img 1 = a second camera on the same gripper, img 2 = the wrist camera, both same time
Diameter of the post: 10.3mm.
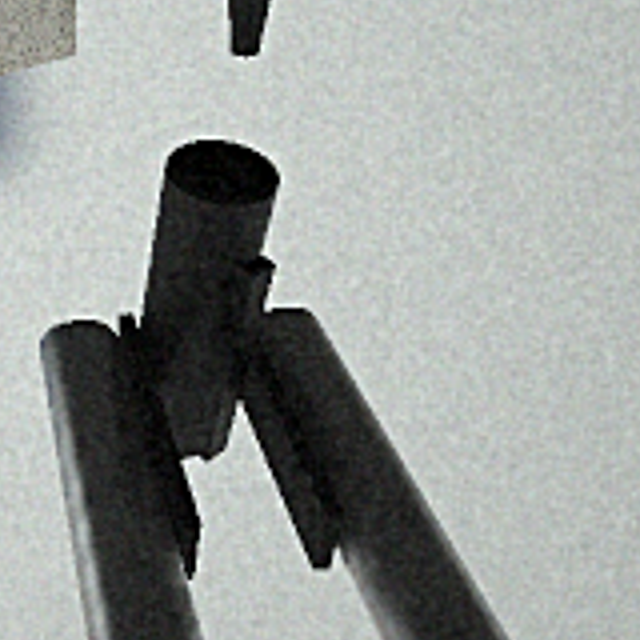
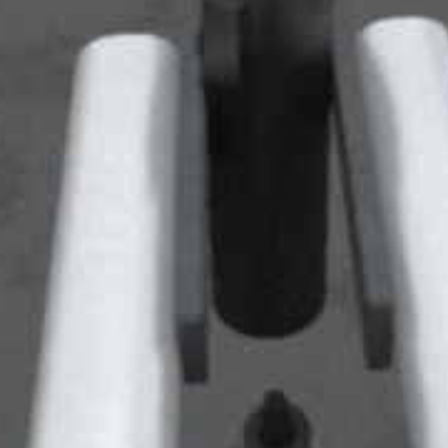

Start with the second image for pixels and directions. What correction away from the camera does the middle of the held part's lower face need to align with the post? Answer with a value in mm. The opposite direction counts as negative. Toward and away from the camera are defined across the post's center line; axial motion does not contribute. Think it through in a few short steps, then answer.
The second image: leading end at (269, 297), post at (275, 400)
The first image: leading end at (222, 169), post at (244, 52)
Let g be the gap along the axis, d the offset away from the second image's camera, and s the offset to the right in the second image
s ≈ -0.2 mm
In the second image it looks 11.9 mm out along the axis: 0.48 g + 0.88 d = 11.9
In the first image it looks 14.6 mm out along the axis: 0.96 g - 0.27 d + 0.1 s = 14.6
Solving: g = 16.5 mm, d = 4.5 mm
Final answer: -4.5

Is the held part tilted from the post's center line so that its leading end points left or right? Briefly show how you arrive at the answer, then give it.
Leading end at (269, 297)
30 mm back along its center line: (268, 99)
If it were straight, that would be at (261, 137)
The difference has a component of 8.9 px right
At about 9.11 px/mm, that's 8.9 / 9.11 = 1.0 mm
Its tail end leans asin(1.0 / 30) = 2° that way, so its leading end points left
Final answer: left

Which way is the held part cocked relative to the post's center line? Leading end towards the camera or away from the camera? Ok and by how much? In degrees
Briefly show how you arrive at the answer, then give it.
Leading end at (269, 297)
30 mm back along its center line: (268, 99)
If it were straight, that would be at (261, 137)
The difference has a component of 41.5 px away from the camera
At about 6.91 px/mm, that's 41.5 / 6.91 = 6.0 mm
Its tail end leans asin(6.0 / 30) = 12° that way, so its leading end points towards the camera
Final answer: 12° towards
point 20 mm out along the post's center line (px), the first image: (229, 210)
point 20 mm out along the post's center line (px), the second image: (271, 313)
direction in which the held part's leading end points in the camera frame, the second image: [-0.02, 0.88, 0.47]
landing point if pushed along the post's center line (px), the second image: (272, 368)
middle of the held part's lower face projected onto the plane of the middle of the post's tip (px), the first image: (233, 41)

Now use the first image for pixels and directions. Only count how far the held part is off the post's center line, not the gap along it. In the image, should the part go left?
No

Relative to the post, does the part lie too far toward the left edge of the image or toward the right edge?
It lies too far toward the left edge.
